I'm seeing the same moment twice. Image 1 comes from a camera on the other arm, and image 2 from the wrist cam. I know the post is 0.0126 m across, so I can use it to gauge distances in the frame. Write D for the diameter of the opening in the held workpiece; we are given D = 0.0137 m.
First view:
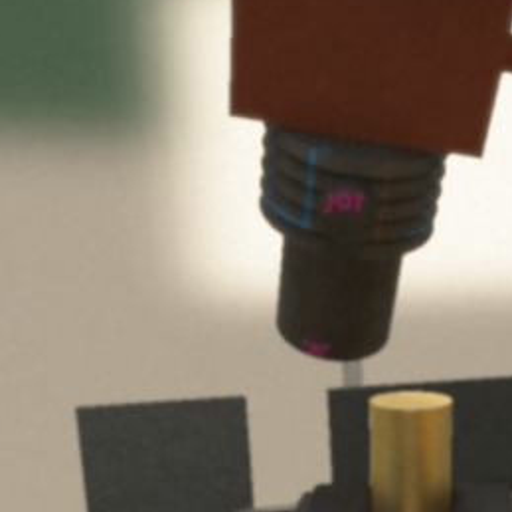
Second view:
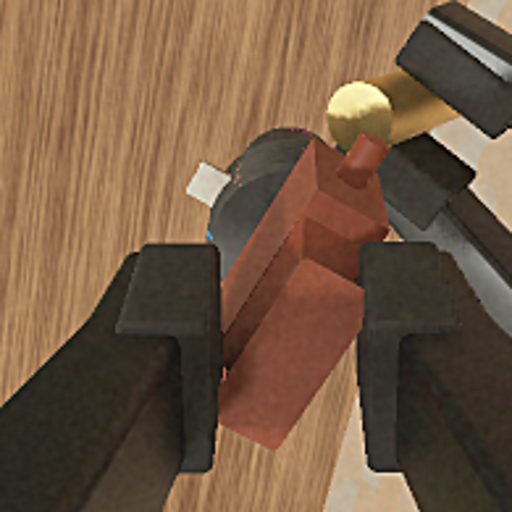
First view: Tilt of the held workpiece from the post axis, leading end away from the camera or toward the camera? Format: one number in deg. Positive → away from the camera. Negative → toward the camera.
+27
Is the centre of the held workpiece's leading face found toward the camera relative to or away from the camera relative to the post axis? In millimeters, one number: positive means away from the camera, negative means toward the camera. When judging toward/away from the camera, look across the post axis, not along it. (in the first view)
+2
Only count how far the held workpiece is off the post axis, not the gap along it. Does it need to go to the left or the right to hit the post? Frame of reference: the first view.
right
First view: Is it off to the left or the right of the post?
left
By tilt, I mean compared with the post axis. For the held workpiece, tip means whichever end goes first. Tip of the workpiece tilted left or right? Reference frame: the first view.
Left
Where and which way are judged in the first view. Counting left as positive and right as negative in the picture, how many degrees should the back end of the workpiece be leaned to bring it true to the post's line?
9°
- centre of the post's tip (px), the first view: [410, 400]
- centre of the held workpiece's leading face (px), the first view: [333, 327]
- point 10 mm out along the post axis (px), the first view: [410, 334]
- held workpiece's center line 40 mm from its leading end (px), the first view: [368, 52]
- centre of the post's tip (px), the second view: [359, 119]
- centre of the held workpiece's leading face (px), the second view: [288, 175]
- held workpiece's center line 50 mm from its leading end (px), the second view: [289, 295]
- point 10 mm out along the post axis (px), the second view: [334, 128]
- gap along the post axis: 11 mm
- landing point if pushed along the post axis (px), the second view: [316, 164]
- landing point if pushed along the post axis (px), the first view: [335, 398]
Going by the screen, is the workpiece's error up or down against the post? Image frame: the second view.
The error is down on the screen.
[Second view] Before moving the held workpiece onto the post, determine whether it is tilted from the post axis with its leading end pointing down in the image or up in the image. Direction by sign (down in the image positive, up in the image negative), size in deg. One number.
-17
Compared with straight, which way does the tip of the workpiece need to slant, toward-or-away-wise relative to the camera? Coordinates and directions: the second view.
Toward the camera
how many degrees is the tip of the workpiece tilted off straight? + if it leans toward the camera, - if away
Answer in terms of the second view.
-24°
